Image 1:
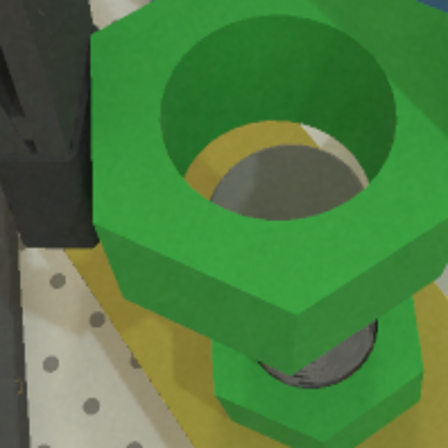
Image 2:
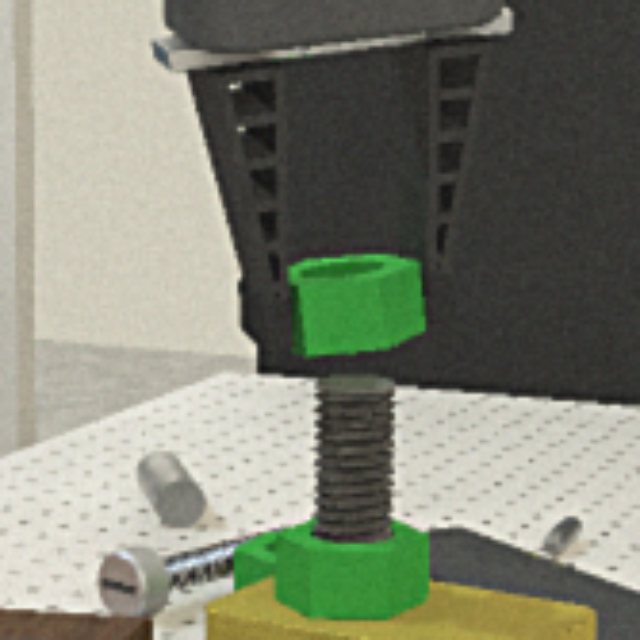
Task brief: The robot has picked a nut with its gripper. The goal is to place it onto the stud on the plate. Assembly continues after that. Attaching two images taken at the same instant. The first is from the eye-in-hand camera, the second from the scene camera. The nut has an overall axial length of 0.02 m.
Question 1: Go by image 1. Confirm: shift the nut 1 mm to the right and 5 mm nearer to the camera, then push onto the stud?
No. That move goes the wrong way. Swing the nut's top 7.3° to the left and 2.1° further from the camera, pivoting on its bottom. Shift the nut 1 mm to the right and 5 mm further from the camera. Then push it straight on.
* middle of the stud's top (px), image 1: [286, 213]
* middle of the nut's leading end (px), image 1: [275, 205]
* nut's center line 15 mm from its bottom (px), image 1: [277, 141]
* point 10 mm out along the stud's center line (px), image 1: [277, 177]
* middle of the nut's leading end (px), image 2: [349, 338]
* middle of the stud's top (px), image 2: [355, 382]
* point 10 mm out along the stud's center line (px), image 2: [356, 347]
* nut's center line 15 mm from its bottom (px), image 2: [343, 287]
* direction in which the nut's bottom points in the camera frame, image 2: [0.07, 0.97, 0.23]
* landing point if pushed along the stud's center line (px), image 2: [348, 379]
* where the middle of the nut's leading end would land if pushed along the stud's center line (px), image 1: [285, 246]
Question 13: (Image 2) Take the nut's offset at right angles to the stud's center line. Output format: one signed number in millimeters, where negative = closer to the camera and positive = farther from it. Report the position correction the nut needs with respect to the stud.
-5
